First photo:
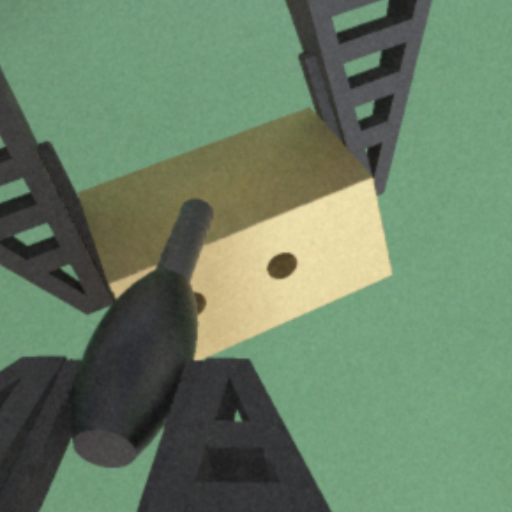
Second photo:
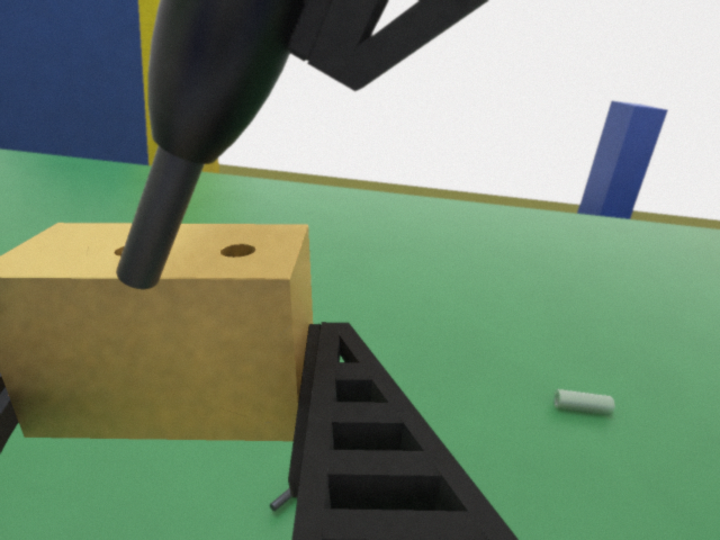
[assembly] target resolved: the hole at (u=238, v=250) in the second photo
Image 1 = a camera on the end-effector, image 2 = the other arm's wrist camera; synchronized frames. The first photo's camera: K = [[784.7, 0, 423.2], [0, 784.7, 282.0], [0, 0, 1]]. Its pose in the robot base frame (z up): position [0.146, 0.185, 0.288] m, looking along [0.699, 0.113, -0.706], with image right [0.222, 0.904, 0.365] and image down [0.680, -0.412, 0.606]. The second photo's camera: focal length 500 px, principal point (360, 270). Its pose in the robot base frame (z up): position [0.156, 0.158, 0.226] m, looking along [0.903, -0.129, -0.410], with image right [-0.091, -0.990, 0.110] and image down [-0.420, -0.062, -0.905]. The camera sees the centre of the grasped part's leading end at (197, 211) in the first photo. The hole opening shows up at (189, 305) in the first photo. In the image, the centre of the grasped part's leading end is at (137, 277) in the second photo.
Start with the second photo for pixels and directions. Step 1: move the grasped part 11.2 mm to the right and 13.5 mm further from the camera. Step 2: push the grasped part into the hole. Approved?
No. Swing the grasped part's tail end 25° to the left and 13° further from the camera, pivoting on its tip. Then make that move, and slide it straight in.
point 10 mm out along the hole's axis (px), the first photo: (209, 349)
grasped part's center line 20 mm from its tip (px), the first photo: (154, 321)
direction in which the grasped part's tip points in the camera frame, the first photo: [0.01, -0.65, 0.76]
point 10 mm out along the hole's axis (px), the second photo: (229, 176)
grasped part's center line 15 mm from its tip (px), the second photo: (185, 144)
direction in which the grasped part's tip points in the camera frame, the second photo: [-0.47, 0.78, 0.42]
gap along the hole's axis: 3.9 mm
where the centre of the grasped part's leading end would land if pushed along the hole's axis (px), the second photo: (144, 311)
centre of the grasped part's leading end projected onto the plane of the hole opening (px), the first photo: (189, 196)
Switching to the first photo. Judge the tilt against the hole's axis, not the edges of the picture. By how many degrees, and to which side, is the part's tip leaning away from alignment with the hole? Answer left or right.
28 degrees, right
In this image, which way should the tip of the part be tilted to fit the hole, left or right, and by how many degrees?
Left, 28 degrees
